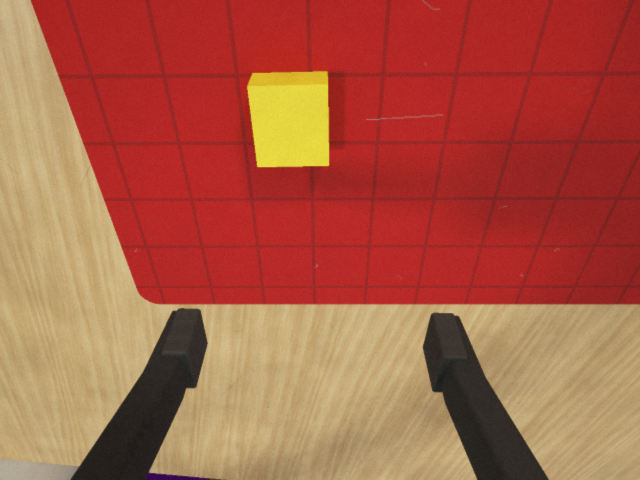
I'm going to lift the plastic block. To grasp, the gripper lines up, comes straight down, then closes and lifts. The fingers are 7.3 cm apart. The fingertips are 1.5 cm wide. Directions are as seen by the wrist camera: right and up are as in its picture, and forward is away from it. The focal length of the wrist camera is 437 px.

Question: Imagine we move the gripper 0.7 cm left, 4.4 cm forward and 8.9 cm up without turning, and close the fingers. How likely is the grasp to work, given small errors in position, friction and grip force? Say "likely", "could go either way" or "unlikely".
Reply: likely

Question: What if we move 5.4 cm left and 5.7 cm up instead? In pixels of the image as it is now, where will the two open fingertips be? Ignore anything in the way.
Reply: [40, 154] and [262, 159]

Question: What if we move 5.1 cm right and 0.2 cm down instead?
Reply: [359, 333] and [580, 337]
